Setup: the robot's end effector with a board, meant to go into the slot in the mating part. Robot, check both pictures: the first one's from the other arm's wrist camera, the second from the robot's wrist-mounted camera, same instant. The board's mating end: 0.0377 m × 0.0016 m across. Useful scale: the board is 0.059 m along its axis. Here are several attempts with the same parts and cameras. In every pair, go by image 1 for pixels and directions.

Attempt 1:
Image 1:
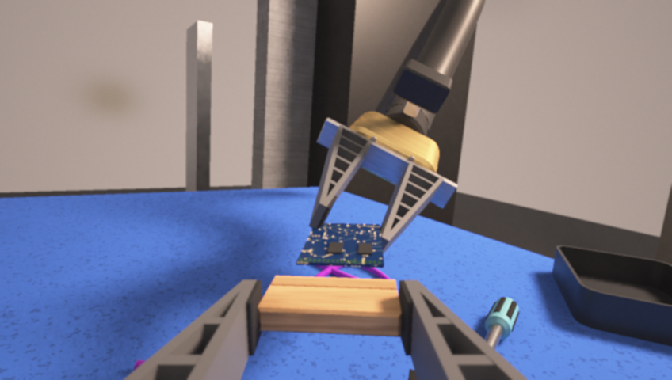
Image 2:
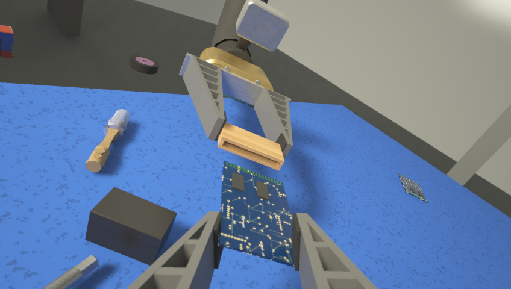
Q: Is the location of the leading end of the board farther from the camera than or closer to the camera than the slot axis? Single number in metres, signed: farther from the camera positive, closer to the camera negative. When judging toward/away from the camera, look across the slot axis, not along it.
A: -0.0003
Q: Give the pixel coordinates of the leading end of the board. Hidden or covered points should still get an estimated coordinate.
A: (339, 264)
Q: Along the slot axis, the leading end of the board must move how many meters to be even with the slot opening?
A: 0.0211 m

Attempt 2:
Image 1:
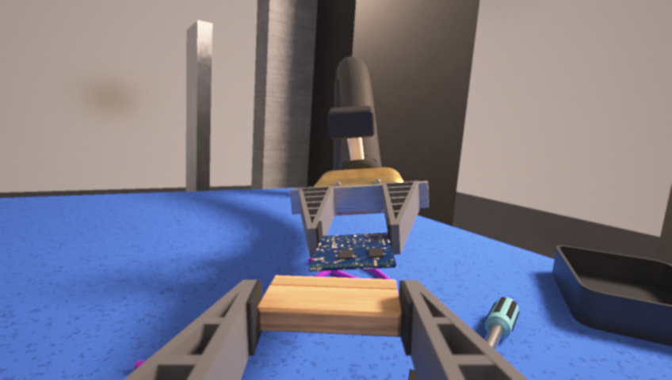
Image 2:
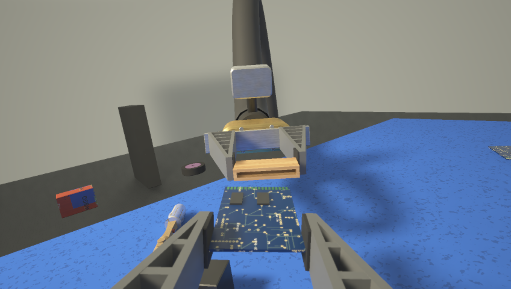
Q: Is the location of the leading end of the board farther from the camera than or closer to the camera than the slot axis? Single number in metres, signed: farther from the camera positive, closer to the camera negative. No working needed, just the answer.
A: +0.0008
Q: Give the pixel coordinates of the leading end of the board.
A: (352, 268)
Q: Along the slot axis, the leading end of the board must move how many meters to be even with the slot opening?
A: 0.0223 m

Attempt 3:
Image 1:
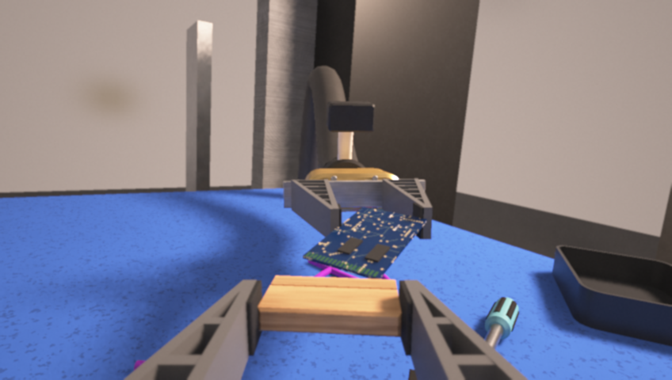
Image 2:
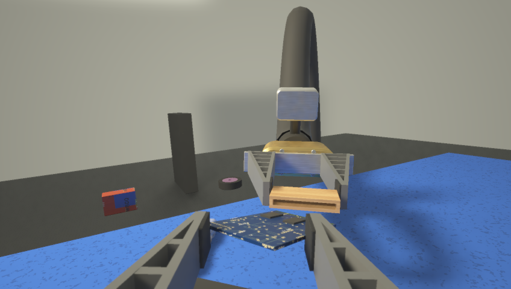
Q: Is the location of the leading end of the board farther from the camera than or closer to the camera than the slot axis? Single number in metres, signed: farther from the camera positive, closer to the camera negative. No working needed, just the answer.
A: +0.0009
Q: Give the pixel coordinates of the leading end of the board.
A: (337, 267)
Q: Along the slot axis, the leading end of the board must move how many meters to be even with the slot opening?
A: 0.0204 m

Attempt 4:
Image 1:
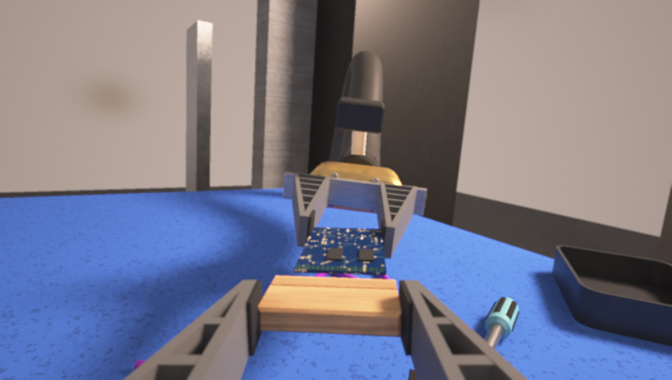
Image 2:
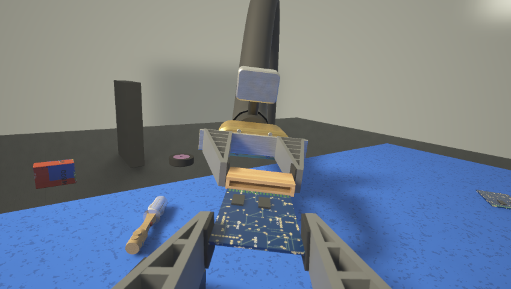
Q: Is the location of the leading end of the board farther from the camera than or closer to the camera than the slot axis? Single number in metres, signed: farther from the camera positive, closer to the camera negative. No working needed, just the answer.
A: -0.0007
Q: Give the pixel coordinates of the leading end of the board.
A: (339, 272)
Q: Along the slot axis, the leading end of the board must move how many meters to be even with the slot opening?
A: 0.0126 m

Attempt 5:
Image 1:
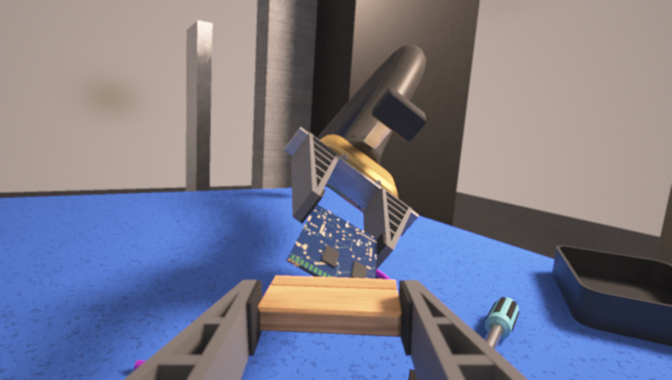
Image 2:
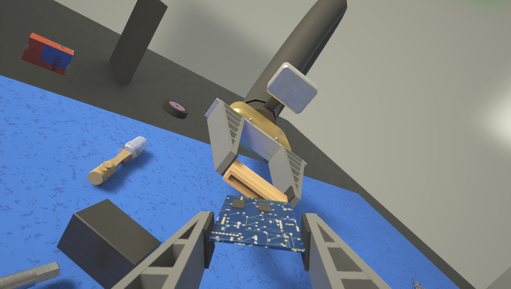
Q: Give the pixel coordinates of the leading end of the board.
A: (329, 284)
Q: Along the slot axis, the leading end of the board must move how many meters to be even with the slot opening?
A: 0.0030 m

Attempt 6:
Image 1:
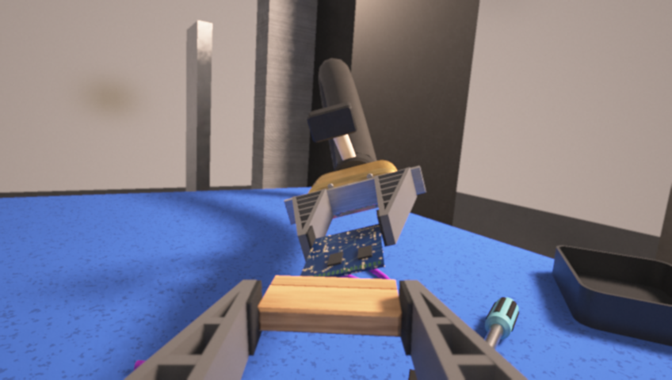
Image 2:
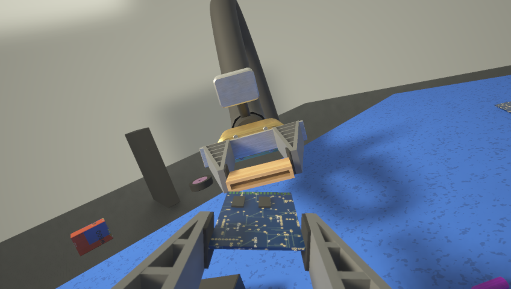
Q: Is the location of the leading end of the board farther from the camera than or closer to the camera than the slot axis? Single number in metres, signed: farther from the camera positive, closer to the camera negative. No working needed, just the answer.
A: +0.0022
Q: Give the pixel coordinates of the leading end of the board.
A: (340, 275)
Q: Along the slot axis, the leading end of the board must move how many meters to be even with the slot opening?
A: 0.0166 m
